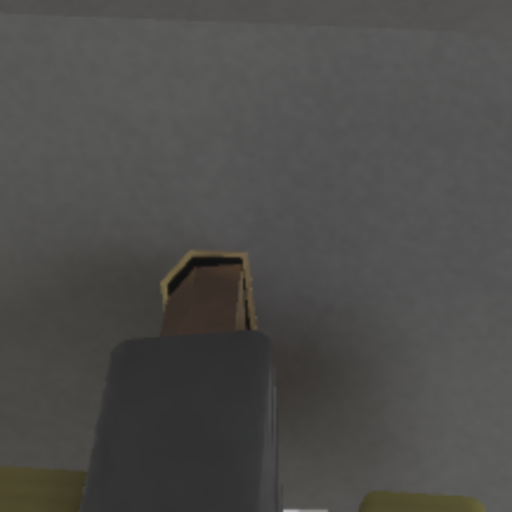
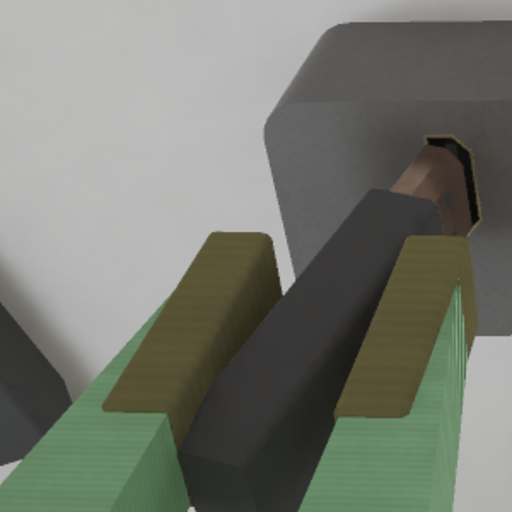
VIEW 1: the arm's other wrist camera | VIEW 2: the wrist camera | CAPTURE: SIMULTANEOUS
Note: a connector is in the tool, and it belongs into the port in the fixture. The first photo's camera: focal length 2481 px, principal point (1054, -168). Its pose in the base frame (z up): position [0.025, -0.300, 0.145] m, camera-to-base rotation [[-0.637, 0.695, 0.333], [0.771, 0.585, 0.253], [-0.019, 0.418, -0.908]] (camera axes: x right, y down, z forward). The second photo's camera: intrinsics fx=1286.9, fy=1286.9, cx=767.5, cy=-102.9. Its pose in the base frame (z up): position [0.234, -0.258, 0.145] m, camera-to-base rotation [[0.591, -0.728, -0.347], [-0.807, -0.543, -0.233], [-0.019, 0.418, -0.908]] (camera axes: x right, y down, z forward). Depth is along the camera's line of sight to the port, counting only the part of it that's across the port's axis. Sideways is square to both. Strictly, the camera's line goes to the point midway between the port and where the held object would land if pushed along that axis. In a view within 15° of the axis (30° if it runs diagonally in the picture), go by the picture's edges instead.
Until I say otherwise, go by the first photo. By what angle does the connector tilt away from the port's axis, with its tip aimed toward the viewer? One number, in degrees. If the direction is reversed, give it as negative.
-11
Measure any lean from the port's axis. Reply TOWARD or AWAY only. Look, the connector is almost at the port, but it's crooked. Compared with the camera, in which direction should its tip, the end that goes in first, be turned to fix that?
TOWARD
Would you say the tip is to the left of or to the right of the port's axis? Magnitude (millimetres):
right, 0.1 mm
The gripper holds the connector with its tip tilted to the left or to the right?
The tip is tilted to the left.
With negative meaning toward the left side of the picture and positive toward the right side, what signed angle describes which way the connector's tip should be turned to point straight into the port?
+11°
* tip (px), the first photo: (210, 363)
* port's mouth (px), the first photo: (215, 351)
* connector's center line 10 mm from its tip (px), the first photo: (198, 457)
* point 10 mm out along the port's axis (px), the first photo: (159, 455)
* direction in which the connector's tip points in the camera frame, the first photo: [-0.24, -0.35, 0.91]
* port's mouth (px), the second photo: (454, 186)
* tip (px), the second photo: (451, 192)
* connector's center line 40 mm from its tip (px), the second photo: (247, 473)
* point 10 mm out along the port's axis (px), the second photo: (433, 240)
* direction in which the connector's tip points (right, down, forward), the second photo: [0.27, -0.47, 0.84]
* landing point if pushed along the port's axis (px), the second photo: (454, 185)
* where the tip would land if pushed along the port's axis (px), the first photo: (216, 352)
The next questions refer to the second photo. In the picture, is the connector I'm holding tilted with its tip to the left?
No
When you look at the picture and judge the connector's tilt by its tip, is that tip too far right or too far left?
The tip is too far right.
